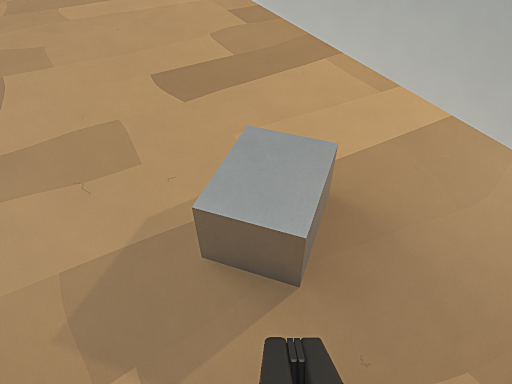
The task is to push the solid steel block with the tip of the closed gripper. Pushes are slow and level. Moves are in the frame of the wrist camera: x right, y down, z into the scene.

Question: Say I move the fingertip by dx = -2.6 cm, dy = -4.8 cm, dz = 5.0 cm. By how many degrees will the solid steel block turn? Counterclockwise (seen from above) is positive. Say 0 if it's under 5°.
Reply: -23

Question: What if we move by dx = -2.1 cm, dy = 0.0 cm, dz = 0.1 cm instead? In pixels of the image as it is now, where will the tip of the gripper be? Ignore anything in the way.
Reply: (227, 367)

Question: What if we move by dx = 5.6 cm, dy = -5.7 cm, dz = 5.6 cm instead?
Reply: (401, 190)
